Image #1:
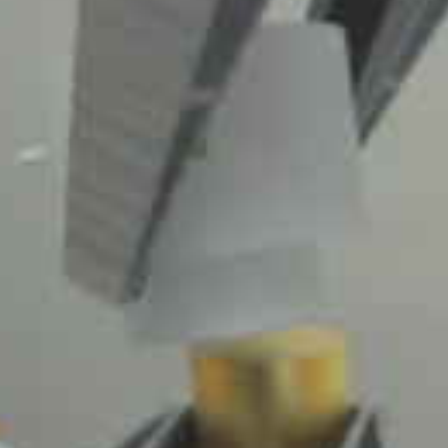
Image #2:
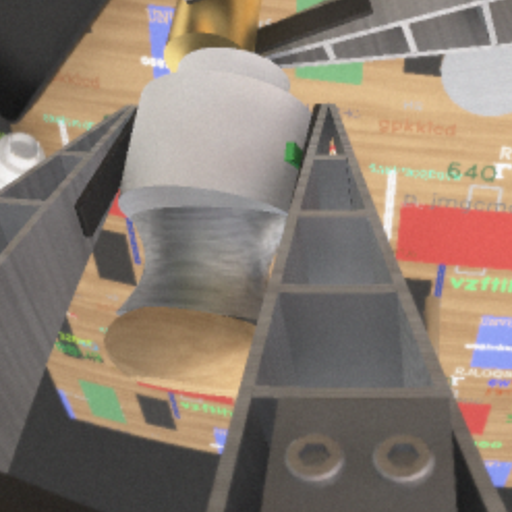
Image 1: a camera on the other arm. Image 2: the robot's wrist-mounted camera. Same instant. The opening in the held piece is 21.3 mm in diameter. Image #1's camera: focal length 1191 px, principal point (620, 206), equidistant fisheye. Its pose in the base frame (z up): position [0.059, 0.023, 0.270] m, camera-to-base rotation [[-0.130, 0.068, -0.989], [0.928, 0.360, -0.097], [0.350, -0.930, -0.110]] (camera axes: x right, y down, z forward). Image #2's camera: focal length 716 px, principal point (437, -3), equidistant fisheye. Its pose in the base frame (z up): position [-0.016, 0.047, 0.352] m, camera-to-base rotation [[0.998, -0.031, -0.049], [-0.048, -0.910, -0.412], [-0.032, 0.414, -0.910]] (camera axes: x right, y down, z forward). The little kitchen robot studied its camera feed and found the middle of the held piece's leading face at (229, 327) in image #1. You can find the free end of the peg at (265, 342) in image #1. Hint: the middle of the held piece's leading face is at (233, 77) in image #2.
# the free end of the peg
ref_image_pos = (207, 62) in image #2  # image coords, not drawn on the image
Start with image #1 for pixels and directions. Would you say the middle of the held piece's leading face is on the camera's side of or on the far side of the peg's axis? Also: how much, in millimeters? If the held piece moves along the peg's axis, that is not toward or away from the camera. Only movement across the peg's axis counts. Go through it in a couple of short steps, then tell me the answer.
Image #1: leading end at (229, 327), peg at (265, 342)
Image #2: leading end at (233, 77), peg at (207, 62)
Let g be the gap along the axis, d the offset away from image #1's camera, and s the offset to the right in image #1
s ≈ -4.2 mm
In image #1 it looks 2.1 mm out along the axis: 0.97 g + 0.23 d = 2.1
In image #2 it looks 6.2 mm across the axis (right is positive): -0.64 d - 0.77 s = 6.2
Solving: g = 3.3 mm, d = -4.6 mm
So: Camera's side, 4.6 mm
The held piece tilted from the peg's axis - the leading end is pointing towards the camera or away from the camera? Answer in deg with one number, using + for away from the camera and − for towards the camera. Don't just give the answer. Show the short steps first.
If it were straight, the held piece would be seen about 78° from end-on
It's seen about 84° from end-on
Its tail end leans 84 - 78 = 6° away from the camera, so its leading end points towards the camera
So: -6
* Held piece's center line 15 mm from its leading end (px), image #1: (209, 201)
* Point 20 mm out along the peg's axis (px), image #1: (253, 180)
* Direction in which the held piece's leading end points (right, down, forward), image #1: [0.14, 0.99, 0.05]
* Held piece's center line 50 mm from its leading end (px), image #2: (199, 308)
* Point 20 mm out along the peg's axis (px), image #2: (193, 139)
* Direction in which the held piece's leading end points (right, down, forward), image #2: [0.00, -0.80, 0.60]
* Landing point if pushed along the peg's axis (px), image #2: (235, 65)
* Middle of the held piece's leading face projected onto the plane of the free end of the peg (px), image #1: (231, 354)
